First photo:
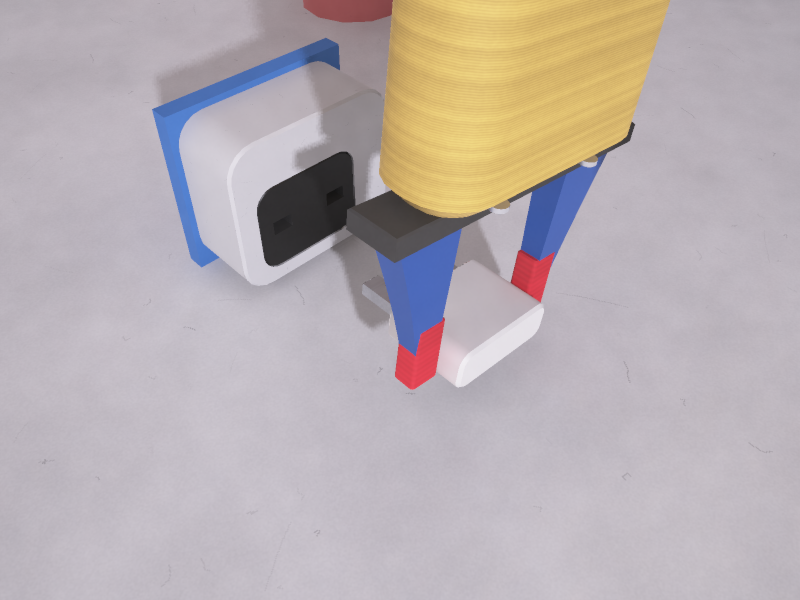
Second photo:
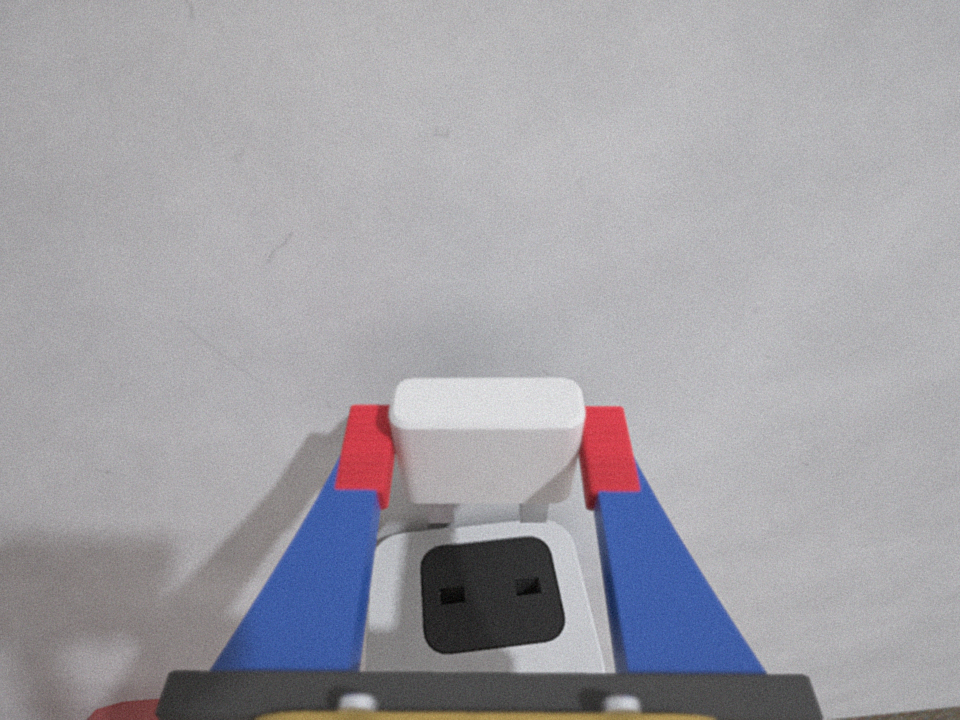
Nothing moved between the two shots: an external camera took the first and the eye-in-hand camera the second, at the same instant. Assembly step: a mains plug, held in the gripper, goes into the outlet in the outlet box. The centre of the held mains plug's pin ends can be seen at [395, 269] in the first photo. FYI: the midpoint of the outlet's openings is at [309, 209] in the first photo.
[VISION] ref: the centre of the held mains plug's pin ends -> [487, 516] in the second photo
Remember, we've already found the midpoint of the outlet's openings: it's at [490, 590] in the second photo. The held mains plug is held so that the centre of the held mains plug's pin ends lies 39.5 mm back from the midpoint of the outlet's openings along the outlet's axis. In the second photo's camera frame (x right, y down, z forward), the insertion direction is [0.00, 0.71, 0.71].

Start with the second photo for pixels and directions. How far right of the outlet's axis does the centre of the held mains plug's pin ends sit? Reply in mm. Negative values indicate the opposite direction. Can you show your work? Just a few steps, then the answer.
Tip at [487, 516], outlet at [490, 590]
Gap along the axis ≈ 39.5 mm
Pushed straight in, it lands at [486, 587]
Its miss has a component of 4.0 px left
Scale that way ≈ 3.46 px/mm
Offset = 4.0 / 3.46 = 1.2 mm
=> -1.2
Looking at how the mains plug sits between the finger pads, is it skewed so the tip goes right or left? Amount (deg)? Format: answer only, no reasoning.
1 degree right
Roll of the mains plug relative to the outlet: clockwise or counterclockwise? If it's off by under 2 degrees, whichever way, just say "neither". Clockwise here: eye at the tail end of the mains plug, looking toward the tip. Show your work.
Across its tip, its midline runs from [428, 516] to [545, 516]
Matched to the outlet, that would run from [428, 523] to [544, 510]
So it's rolled about 7° clockwise
=> Clockwise
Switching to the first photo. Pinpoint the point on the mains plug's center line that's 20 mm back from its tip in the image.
[443, 303]
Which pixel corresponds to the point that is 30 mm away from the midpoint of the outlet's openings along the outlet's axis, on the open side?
[371, 253]
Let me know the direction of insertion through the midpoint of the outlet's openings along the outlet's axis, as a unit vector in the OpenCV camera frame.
[-0.70, -0.51, 0.49]
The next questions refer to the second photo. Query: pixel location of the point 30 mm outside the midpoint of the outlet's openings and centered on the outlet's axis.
[491, 539]
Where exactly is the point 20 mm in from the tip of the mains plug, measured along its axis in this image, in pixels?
[487, 468]
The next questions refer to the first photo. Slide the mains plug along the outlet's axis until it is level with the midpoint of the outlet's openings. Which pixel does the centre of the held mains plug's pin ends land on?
[312, 210]
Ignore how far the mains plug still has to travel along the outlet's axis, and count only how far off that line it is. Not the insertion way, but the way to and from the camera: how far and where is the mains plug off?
1.4 mm too far from the camera
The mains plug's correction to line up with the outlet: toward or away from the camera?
Toward
